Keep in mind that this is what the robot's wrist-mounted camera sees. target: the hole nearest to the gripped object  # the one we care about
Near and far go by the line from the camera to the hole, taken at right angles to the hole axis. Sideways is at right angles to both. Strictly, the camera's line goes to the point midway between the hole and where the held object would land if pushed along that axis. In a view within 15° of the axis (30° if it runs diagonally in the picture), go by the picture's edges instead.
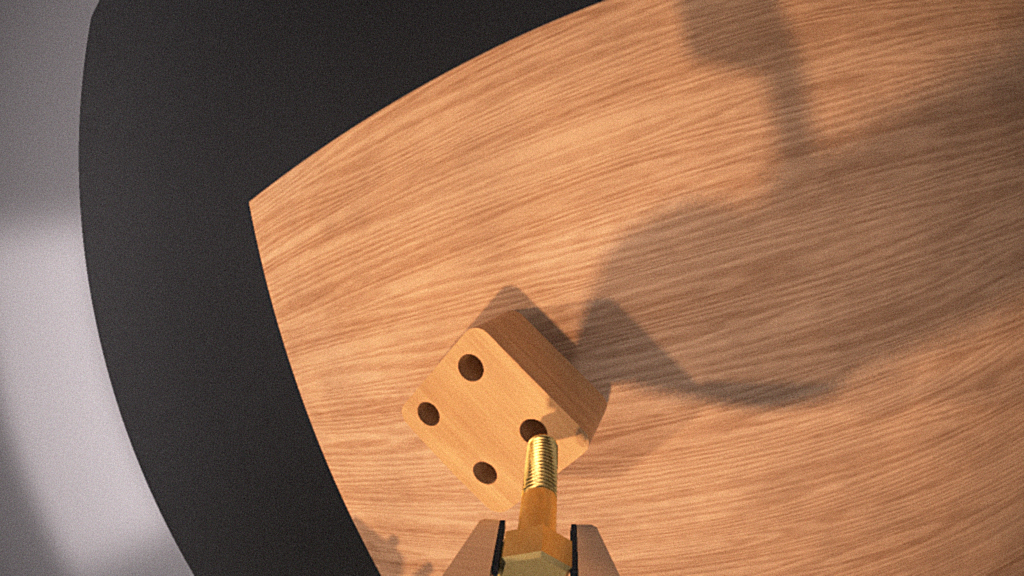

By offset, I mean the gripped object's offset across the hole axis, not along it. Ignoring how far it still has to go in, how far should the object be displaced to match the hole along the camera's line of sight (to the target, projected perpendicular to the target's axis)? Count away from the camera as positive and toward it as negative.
+4.6 mm
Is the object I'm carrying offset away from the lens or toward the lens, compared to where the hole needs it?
It's offset toward the lens.
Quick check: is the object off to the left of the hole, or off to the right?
It's off to the right.
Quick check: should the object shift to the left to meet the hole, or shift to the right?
It should shift to the left.
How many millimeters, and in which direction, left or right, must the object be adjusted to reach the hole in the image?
6.4 mm, left
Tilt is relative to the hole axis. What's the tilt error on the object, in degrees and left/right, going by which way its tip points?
18° left
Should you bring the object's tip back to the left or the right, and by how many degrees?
The right, 18°
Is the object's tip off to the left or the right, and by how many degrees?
The left, 18°
